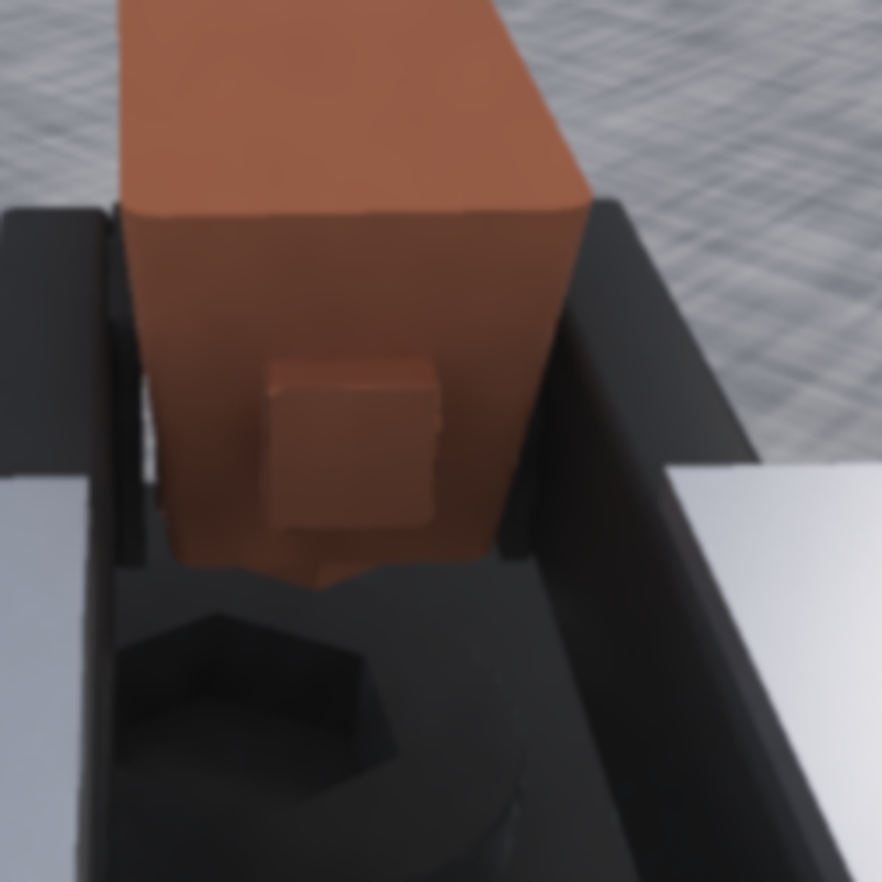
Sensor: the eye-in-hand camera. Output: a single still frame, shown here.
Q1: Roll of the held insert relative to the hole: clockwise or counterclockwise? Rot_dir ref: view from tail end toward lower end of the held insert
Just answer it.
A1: Clockwise
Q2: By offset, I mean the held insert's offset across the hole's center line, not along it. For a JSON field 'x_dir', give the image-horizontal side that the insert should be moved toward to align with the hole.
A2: left
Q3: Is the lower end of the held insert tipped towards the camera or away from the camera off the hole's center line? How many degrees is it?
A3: 4.1° away
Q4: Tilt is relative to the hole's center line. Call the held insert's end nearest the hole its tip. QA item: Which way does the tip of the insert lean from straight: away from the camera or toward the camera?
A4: The tip leans 4.1° away from the camera.
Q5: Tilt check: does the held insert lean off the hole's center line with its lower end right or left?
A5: Right
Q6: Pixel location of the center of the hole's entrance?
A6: [241, 706]
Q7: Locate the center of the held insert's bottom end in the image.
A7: [303, 512]
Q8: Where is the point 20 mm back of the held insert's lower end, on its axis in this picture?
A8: [312, 282]
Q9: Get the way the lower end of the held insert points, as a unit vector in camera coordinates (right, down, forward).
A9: [0.01, 0.87, 0.50]
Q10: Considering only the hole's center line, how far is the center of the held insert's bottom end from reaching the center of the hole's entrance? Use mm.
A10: 18.7 mm
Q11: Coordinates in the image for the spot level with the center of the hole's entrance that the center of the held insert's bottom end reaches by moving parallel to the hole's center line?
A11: [281, 709]
